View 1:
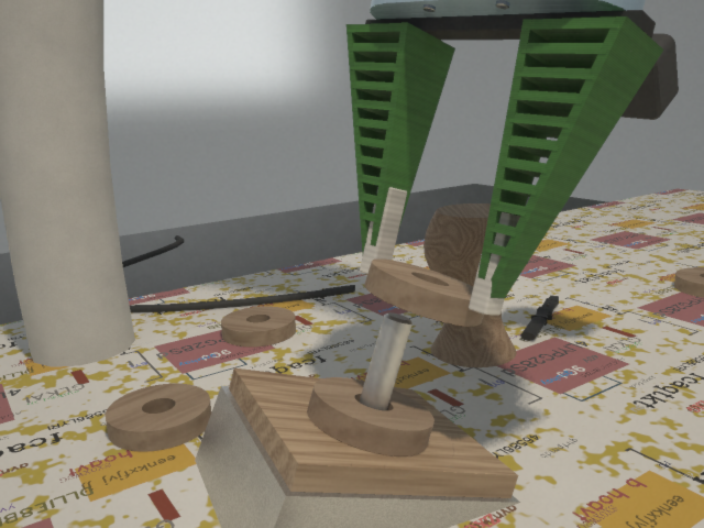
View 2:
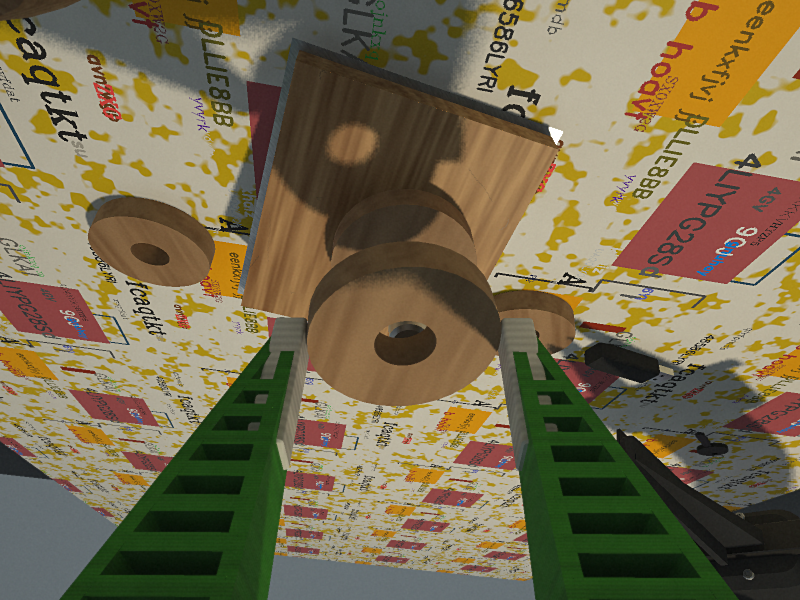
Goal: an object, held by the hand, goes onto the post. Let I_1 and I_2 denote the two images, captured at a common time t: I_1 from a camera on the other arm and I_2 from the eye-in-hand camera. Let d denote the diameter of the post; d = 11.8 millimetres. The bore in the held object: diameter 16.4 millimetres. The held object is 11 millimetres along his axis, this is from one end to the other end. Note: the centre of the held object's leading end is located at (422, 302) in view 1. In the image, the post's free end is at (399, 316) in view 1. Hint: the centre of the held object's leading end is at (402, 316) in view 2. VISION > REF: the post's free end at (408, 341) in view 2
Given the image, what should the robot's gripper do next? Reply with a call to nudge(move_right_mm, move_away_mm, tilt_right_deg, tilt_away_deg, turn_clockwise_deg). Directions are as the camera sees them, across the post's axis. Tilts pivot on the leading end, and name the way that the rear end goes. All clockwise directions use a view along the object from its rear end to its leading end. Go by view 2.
nudge(1.5, 15.1, -3, -1, 0)
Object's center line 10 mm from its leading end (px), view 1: (429, 280)
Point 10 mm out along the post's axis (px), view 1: (406, 292)
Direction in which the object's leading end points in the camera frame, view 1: [-0.29, 0.94, 0.17]
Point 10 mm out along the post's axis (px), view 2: (410, 365)
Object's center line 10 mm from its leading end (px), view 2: (405, 342)
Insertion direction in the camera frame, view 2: [-0.04, -0.64, 0.77]
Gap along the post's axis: 5.9 mm
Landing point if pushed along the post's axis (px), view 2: (401, 302)
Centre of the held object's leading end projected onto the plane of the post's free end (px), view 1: (418, 316)
